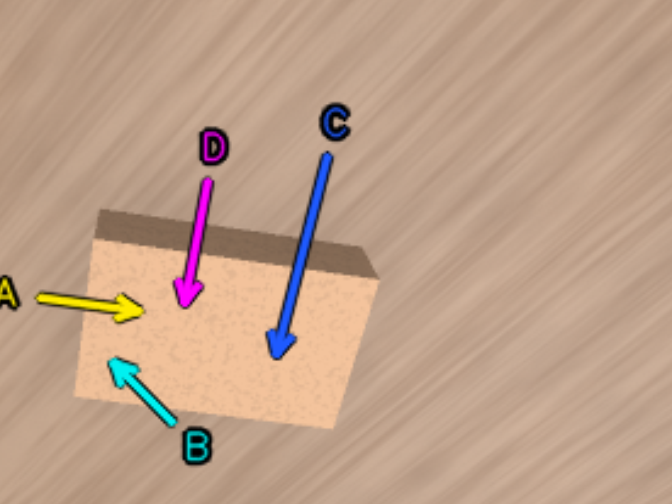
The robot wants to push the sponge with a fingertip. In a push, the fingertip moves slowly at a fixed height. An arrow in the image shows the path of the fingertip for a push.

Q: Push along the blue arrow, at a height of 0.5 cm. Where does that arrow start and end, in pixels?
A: From [327, 156] to [276, 354]

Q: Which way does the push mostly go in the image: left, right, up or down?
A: down

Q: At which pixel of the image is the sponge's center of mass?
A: [218, 321]

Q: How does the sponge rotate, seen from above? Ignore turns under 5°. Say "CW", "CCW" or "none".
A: CW
